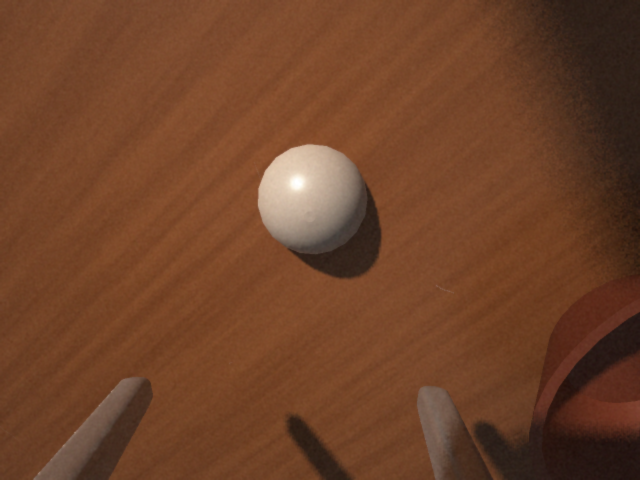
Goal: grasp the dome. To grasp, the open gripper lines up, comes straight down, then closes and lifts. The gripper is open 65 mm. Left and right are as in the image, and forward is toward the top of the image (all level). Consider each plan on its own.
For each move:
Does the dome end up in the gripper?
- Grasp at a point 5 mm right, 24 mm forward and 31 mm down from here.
No.
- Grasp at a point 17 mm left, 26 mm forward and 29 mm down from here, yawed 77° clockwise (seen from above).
No.
